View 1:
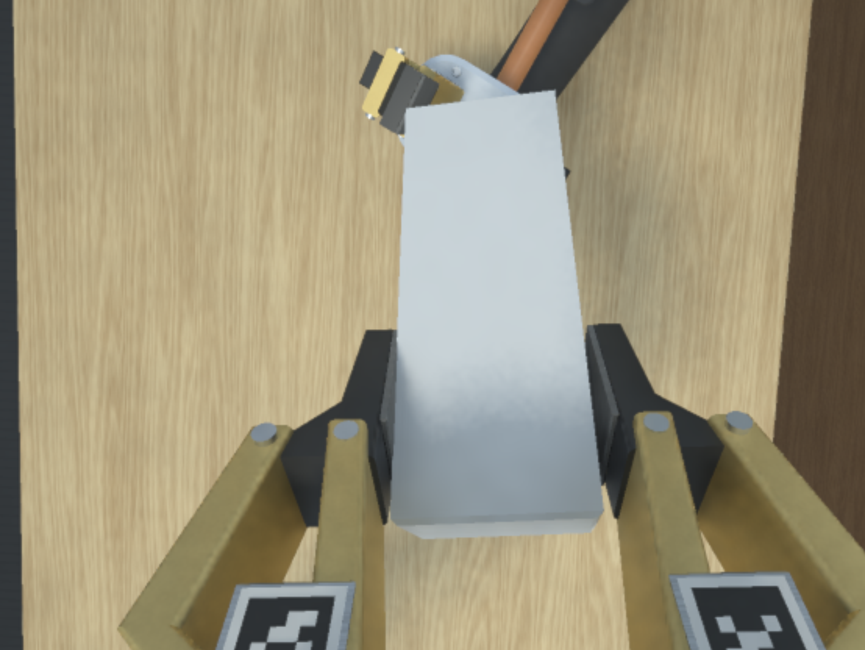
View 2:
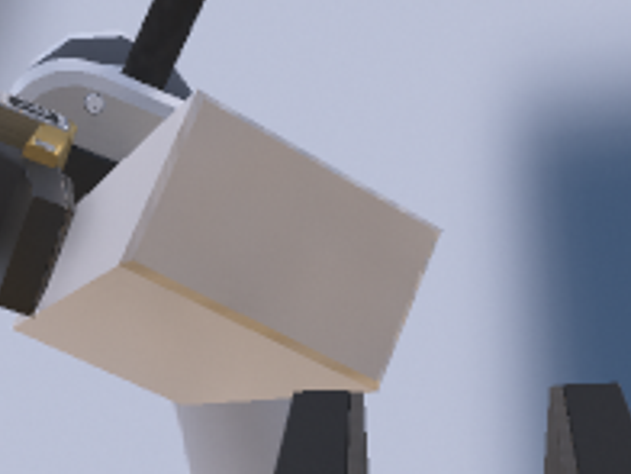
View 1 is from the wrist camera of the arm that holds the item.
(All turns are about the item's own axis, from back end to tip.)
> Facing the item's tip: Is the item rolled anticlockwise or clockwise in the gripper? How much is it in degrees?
Clockwise, 7°
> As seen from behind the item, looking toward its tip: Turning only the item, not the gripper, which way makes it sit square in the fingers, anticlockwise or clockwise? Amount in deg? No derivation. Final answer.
Clockwise, 7°
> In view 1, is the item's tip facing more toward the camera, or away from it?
Away
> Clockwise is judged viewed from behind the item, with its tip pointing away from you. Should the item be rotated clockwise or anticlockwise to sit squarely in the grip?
Clockwise
